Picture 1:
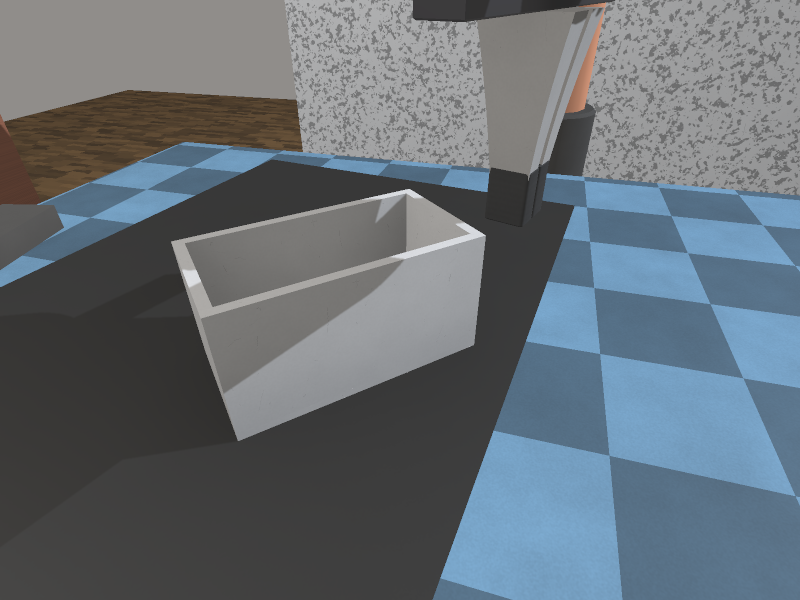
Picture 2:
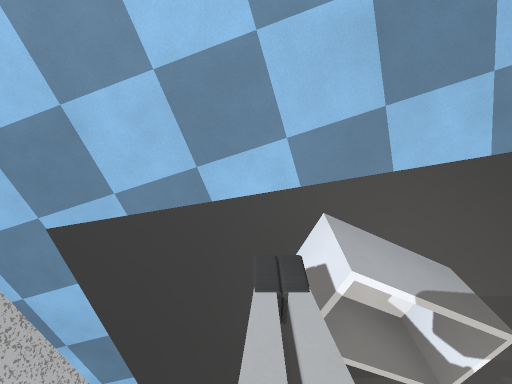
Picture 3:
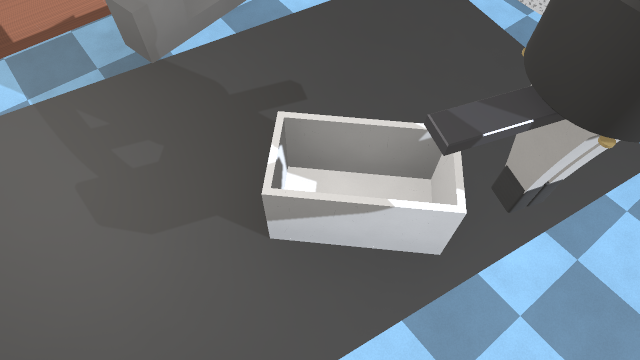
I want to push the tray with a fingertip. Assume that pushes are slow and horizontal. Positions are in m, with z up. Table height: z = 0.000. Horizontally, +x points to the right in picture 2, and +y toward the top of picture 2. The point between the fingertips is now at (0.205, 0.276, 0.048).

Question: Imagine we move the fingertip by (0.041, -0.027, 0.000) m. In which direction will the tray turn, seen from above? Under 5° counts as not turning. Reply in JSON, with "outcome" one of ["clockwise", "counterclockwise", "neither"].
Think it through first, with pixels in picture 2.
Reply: The push goes from (277, 269) to (357, 312).
In picture 2, it goes mostly right.
The center of mass is at (379, 296). Projected to the push's height, it's at (400, 335).
The push's line passes through the center of mass.
Pushing right, through the center of mass, slides it with almost no turn.
Answer: {"outcome": "neither"}

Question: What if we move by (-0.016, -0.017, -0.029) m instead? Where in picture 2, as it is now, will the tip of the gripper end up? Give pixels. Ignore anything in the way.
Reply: (244, 257)

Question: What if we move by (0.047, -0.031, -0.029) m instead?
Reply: (350, 278)
